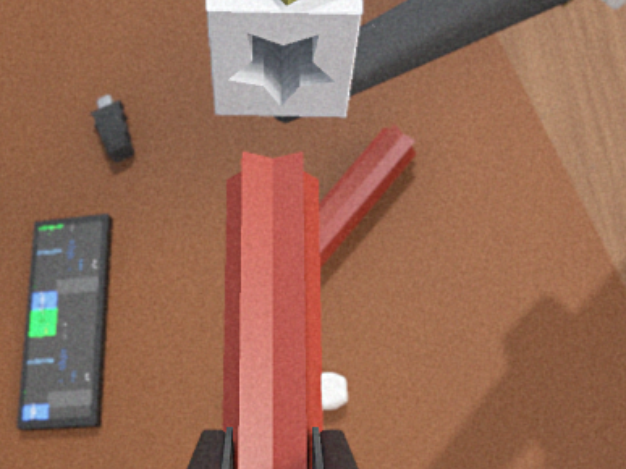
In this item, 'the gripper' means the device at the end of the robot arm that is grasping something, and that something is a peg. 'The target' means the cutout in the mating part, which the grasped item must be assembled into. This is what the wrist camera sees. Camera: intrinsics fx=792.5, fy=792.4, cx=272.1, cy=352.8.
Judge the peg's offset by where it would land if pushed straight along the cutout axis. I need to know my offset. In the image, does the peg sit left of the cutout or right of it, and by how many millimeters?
Left of it, 2.0 mm
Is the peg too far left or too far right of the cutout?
left
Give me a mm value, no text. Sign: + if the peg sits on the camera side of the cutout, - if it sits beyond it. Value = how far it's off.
-2.0
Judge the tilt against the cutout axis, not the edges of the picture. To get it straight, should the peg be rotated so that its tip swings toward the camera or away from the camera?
Away from the camera
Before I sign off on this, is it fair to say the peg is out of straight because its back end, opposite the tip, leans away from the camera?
Yes
